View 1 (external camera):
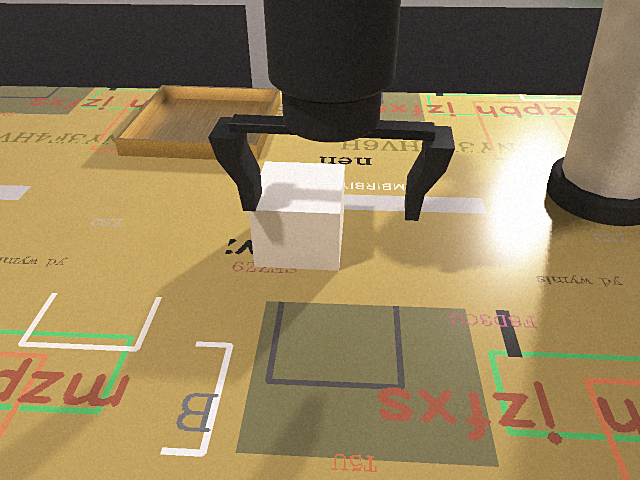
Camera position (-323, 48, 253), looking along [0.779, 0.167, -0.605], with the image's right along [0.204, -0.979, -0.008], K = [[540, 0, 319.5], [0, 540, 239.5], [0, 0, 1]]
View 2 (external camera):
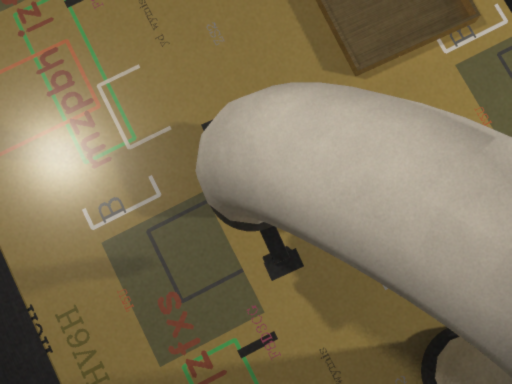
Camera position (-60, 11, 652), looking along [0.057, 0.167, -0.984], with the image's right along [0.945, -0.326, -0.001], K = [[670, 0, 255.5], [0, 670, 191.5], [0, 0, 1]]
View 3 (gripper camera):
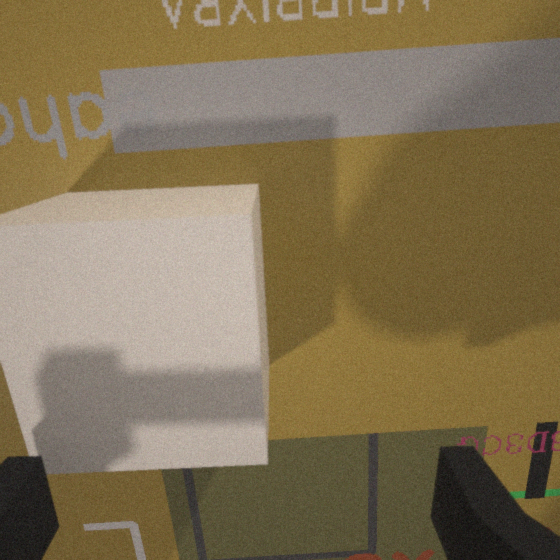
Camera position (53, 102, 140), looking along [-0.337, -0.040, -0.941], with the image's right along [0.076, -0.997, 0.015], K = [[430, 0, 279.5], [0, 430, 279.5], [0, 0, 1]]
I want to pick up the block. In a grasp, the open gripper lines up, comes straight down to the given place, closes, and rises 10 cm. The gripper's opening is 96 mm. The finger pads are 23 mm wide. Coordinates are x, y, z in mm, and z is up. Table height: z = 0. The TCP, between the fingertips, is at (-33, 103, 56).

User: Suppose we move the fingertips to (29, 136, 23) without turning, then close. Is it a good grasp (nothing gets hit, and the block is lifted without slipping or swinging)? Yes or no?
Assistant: Yes

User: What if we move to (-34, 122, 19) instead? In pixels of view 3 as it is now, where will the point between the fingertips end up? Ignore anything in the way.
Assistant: (191, 397)

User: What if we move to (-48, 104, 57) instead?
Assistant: (237, 535)
